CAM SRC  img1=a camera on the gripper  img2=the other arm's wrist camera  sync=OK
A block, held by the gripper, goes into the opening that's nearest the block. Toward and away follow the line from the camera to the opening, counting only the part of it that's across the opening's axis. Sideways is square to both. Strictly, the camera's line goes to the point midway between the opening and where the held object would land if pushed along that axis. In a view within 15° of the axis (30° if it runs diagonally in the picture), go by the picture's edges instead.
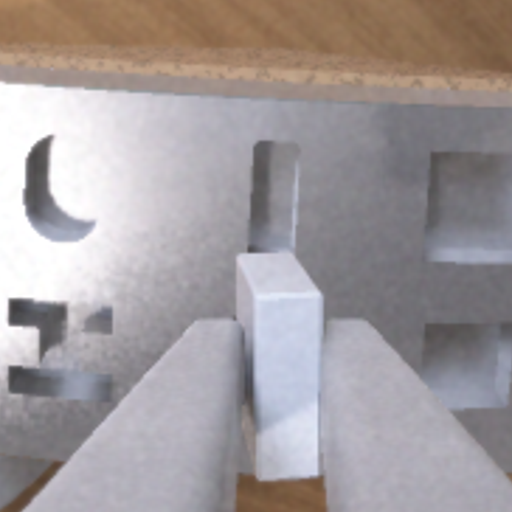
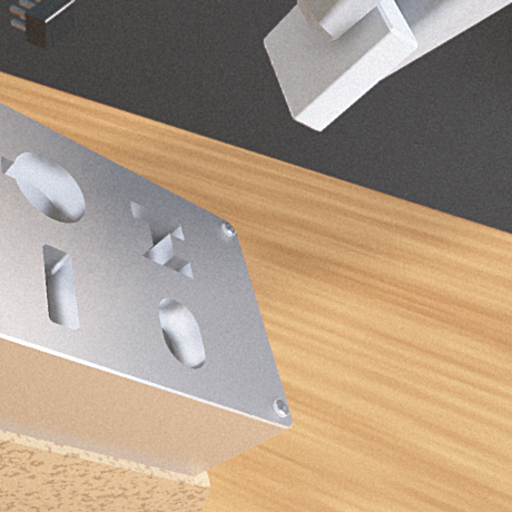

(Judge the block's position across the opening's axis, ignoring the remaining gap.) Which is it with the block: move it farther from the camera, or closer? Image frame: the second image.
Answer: Move it closer to the camera, 4.7 mm.
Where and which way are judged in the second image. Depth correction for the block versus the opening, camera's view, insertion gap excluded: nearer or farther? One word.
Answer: nearer
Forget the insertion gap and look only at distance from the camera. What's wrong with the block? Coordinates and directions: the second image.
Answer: Too far from the camera.
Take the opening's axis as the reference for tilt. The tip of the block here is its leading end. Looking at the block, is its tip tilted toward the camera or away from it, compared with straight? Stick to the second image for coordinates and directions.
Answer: away
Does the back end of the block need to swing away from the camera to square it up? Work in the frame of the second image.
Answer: Yes
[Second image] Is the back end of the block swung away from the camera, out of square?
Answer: No
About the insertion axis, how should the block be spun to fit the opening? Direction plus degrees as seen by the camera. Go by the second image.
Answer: CW 3°
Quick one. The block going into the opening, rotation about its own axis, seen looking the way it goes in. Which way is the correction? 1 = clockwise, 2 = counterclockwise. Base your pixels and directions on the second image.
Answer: 1
